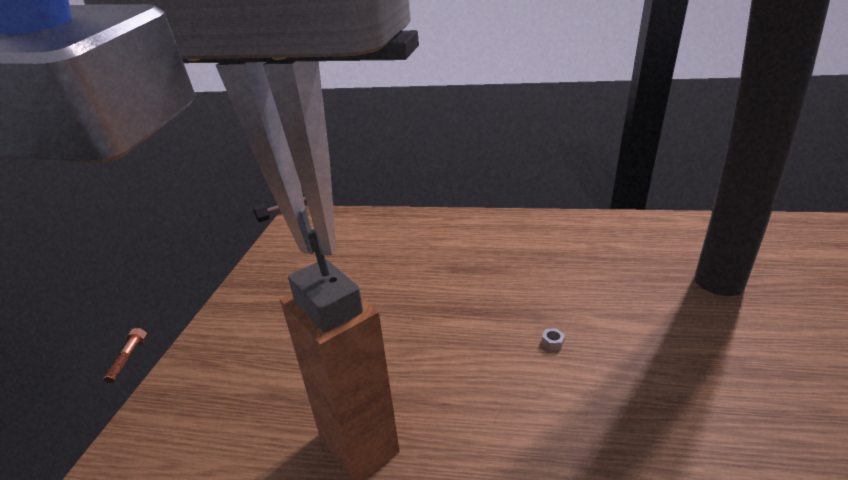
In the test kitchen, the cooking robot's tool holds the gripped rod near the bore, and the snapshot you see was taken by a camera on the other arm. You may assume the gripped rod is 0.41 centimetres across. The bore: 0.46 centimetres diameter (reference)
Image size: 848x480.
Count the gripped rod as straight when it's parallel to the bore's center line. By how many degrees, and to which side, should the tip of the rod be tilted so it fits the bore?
4° to the left
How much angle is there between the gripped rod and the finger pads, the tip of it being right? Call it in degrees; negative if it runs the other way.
+3
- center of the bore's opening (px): (332, 279)
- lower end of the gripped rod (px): (325, 274)
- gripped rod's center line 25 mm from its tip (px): (313, 234)
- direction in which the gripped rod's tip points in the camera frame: [0.12, 0.82, 0.55]
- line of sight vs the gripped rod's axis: 55°
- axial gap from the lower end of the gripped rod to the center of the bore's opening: 3.1 mm
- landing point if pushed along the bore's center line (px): (326, 279)
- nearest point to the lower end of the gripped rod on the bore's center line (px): (331, 275)
